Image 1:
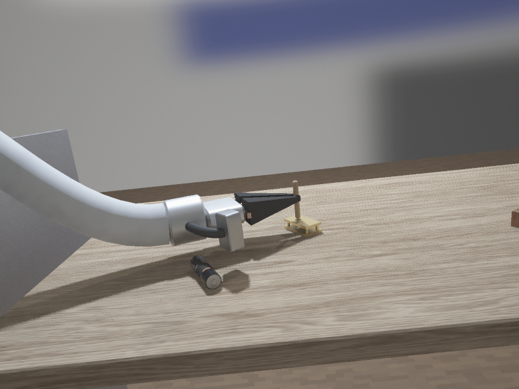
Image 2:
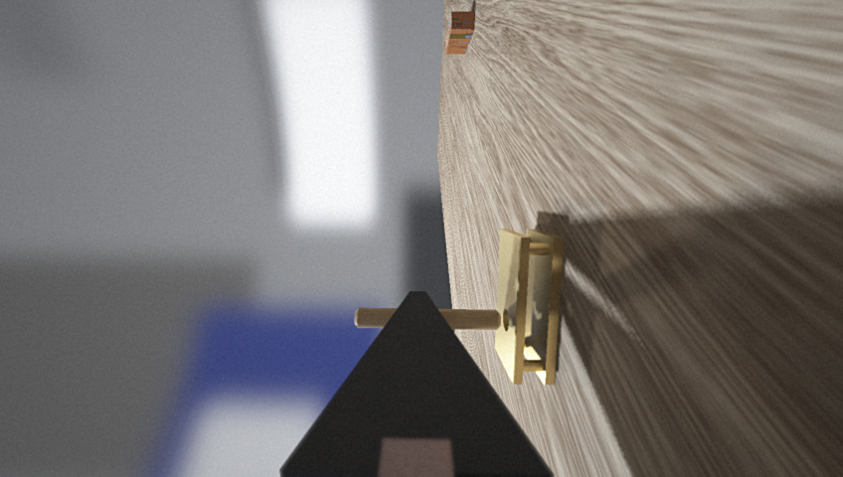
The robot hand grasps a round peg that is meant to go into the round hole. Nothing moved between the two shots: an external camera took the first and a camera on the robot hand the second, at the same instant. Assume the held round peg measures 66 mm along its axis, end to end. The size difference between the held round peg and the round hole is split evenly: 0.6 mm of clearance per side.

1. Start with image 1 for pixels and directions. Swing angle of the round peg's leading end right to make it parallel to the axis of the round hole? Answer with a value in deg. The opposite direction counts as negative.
0
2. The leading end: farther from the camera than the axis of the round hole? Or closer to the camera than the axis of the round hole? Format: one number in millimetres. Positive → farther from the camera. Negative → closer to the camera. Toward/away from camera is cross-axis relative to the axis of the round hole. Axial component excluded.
0.0
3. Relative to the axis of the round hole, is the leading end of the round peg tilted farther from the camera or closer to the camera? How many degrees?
0°
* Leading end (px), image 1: [297, 217]
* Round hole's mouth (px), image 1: [298, 219]
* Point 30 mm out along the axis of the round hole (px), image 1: [296, 202]
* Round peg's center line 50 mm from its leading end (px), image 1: [295, 189]
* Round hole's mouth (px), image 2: [505, 319]
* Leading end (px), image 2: [499, 319]
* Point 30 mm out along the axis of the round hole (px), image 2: [439, 319]
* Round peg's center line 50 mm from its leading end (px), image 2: [389, 318]
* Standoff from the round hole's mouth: 2.8 mm
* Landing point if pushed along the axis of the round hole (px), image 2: [505, 319]
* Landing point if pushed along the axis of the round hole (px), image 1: [298, 219]
